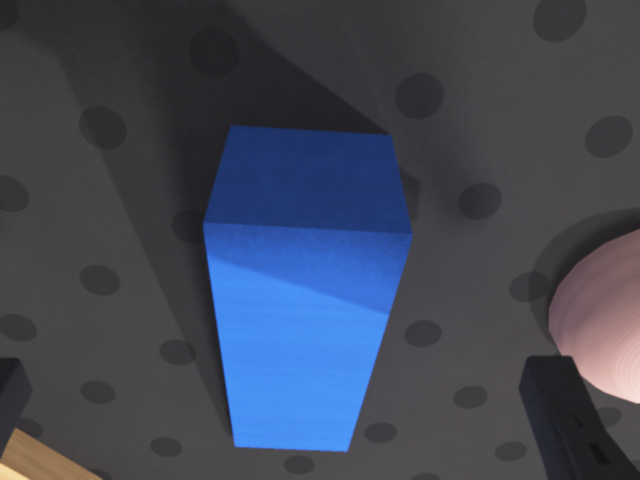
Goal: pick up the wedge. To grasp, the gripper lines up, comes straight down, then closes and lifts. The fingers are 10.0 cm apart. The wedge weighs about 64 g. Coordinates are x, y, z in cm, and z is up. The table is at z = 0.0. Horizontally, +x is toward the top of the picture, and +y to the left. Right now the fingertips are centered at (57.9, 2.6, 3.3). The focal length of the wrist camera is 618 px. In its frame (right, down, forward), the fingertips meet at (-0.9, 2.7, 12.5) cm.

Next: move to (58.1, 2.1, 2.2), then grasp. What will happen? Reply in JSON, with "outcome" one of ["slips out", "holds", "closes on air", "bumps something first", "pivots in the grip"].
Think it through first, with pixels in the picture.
Open fingertips: (65, 328) and (532, 326)
Their height above the table: 2.2 cm
Way in: clear.
The fingers overlap it by 0.5 cm from their tips.
Width at the pads: 3.4 cm
Once gripped, the pads press on it head-on.
Weight: about 64 g
Center of mass: (301, 303), 0.2 cm horizontally from the middle of where it's gripped
The pads can hold that.
Answer: {"outcome": "holds"}

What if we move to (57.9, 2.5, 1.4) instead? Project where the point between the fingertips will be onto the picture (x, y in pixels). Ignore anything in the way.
(280, 312)

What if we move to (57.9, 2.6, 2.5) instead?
(276, 346)

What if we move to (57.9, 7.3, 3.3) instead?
(40, 373)

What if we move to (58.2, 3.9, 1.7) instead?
(217, 308)
